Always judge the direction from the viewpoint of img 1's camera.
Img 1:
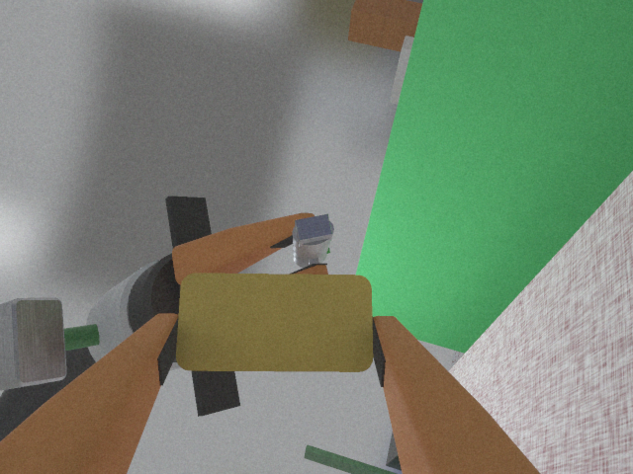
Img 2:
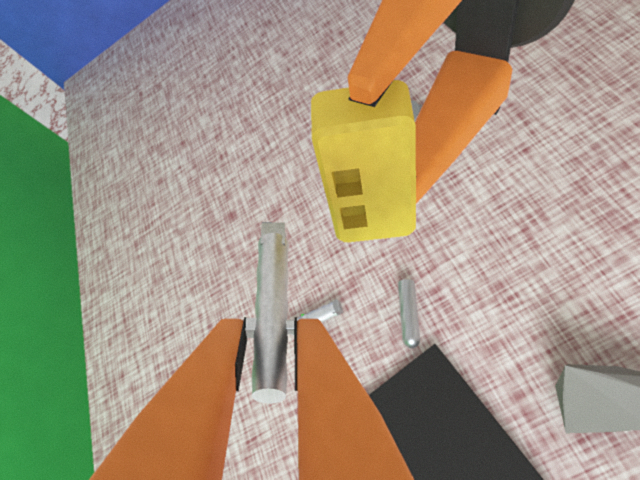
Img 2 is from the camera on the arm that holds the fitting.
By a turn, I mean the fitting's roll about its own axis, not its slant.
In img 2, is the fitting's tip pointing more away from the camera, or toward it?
away
